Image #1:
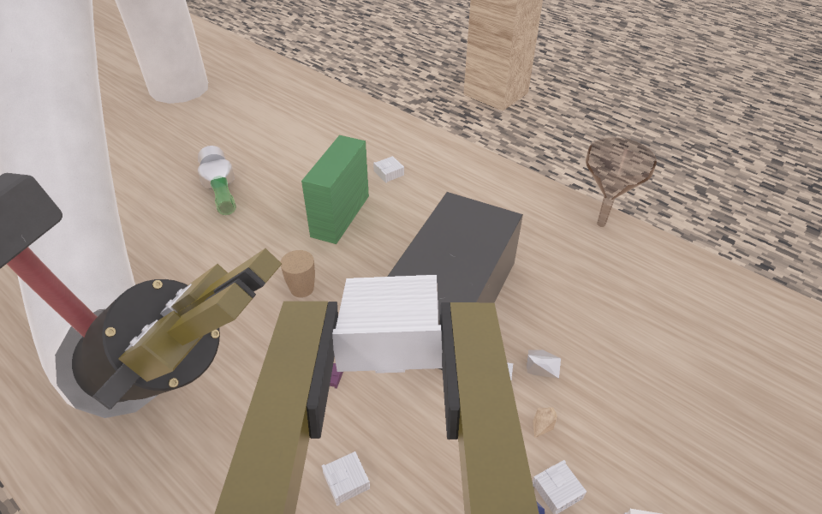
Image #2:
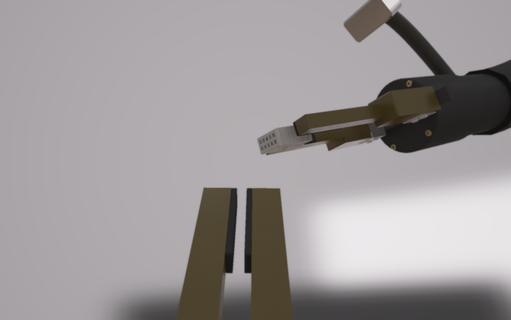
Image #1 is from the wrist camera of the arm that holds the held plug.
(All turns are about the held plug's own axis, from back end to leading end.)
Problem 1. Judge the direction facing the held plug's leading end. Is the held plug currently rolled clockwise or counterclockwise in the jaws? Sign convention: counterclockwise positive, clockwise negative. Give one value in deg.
-4

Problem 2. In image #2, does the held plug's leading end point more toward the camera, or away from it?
toward

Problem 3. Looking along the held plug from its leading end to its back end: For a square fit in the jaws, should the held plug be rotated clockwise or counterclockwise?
counterclockwise

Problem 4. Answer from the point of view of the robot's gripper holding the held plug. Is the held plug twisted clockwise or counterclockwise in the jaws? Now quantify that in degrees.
counterclockwise, 4°

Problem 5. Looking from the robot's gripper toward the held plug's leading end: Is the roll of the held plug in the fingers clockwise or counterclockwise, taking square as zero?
counterclockwise
